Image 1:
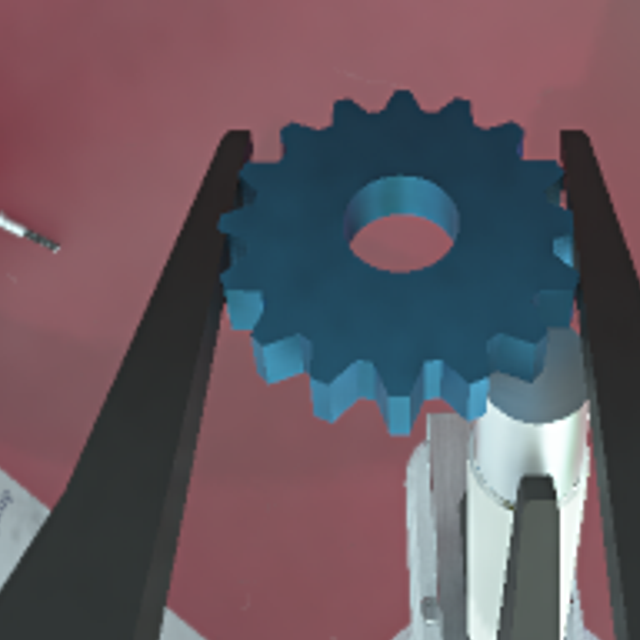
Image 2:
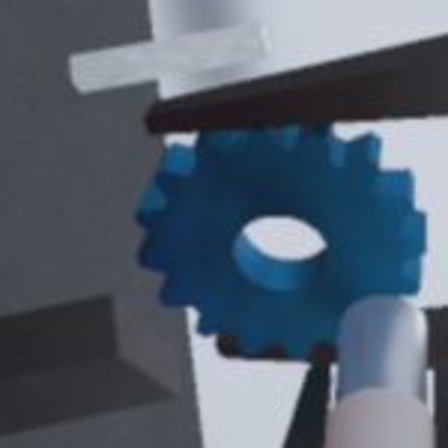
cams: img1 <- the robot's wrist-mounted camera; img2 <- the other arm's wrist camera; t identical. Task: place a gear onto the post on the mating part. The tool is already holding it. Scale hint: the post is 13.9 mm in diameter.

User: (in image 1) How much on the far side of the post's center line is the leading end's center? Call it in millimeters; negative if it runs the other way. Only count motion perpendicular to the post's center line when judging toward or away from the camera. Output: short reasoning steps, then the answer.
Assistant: Image 1: leading end at (401, 260), post at (534, 366)
Image 2: leading end at (281, 254), post at (383, 327)
Let g be the gap along the axis, d the offset away from image 1's camera, and s the offset to the right in image 1
s ≈ -16.2 mm
In image 1 it looks 10.4 mm out along the axis: 0.52 g + 0.85 d + 0.1 s = 10.4
In image 2 it looks 10.5 mm out along the axis: 0.7 g - 0.11 d - 0.7 s = 10.5
Solving: g = 0.9 mm, d = 13.6 mm
Final answer: 13.6
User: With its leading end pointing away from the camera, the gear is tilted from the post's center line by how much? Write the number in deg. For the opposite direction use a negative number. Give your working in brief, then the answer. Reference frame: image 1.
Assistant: If it were straight, the gear would be seen about 36° from end-on
It's seen about 35° from end-on
Its tail end leans 36 - 35 = 1° nearer to the camera, so its leading end points further from the camera
Final answer: 1
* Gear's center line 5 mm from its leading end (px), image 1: (401, 235)
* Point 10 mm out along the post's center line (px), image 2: (385, 285)
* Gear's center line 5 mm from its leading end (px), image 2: (285, 235)
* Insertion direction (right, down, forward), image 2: [0.01, 0.57, -0.82]
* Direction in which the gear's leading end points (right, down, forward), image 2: [-0.01, 0.55, -0.83]
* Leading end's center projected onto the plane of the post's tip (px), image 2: (280, 258)
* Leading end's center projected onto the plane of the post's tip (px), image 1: (401, 264)
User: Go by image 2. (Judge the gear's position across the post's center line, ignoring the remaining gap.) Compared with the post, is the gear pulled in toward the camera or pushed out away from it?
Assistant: Pulled in
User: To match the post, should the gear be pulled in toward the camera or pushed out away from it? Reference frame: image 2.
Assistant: Pushed out
